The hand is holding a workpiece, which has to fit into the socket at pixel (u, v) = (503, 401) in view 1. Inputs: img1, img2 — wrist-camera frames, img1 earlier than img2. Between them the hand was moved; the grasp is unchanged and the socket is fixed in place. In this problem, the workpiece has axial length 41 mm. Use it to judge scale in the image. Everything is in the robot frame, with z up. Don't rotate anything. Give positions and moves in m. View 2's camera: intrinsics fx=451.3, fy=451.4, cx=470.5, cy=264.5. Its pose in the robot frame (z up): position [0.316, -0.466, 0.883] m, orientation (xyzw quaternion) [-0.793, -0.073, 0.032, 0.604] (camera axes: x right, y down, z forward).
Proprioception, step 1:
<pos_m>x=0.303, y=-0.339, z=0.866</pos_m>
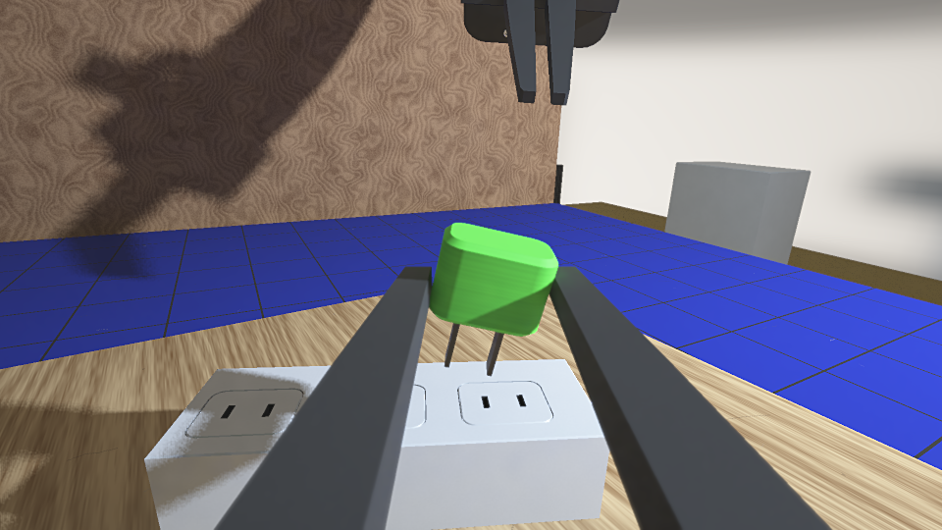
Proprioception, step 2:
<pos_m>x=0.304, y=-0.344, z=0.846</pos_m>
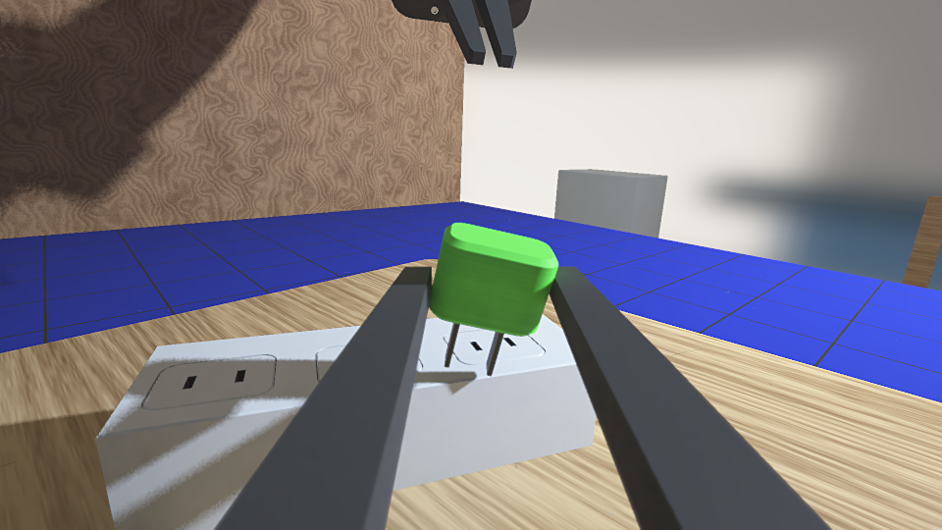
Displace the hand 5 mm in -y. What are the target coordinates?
x=0.304, y=-0.349, z=0.846
